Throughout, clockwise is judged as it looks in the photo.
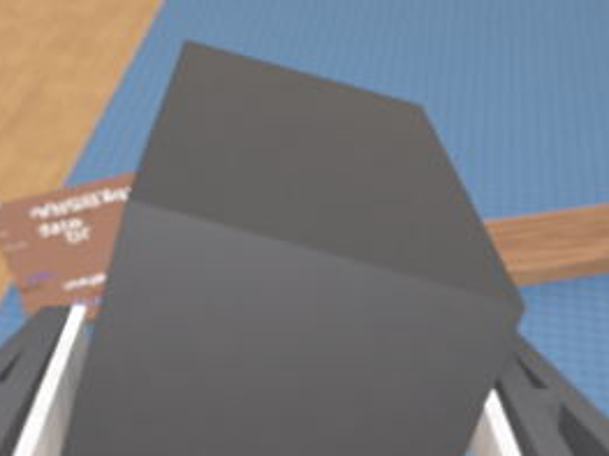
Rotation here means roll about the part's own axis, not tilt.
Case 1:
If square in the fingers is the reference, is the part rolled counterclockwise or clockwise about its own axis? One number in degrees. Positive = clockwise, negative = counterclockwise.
16
